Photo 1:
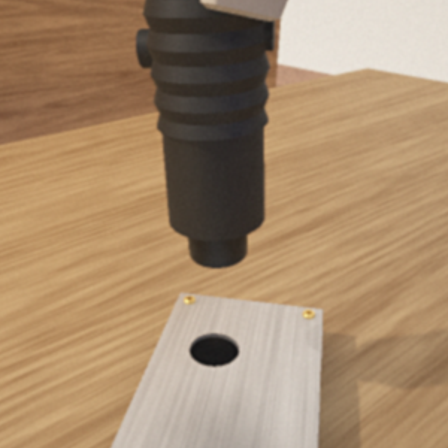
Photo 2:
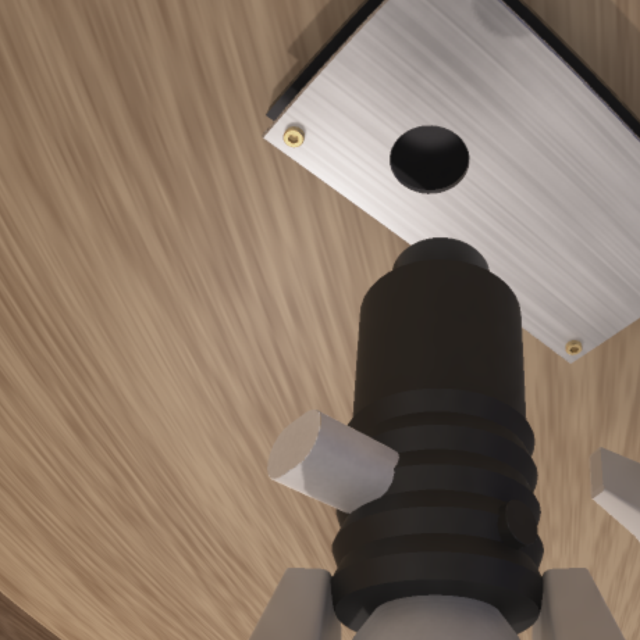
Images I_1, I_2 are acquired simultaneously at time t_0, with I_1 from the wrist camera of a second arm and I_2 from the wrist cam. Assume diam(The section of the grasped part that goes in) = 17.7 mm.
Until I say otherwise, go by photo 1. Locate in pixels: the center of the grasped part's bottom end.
(218, 253)
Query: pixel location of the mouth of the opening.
(214, 349)
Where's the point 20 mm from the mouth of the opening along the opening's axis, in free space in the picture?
(214, 304)
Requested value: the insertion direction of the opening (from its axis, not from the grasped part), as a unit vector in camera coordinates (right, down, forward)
[0.00, 0.78, 0.63]
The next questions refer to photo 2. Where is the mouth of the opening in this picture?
(429, 160)
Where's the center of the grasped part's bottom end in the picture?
(440, 273)
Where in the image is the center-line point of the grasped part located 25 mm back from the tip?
(439, 380)
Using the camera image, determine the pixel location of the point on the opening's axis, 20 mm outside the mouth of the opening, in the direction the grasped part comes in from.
(428, 209)
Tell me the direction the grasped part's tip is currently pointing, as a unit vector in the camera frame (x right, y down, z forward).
[0.01, -0.72, 0.69]
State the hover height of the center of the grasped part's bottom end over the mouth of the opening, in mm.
40.4
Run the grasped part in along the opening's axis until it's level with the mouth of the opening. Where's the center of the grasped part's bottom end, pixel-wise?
(440, 161)
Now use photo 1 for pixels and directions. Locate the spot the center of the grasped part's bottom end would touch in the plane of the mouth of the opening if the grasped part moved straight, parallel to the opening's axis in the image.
(217, 353)
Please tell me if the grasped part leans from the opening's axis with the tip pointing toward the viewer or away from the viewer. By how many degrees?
1° away
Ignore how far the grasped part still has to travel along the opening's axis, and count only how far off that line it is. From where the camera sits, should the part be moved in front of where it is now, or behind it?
behind
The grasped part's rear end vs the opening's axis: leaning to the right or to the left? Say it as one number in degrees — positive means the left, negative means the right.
3
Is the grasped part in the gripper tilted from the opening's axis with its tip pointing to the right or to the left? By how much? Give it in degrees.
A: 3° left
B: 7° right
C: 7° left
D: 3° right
D
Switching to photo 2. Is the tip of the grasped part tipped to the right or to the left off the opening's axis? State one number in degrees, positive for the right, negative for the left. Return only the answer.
1
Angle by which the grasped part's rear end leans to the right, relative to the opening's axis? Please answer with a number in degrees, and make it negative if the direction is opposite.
-1
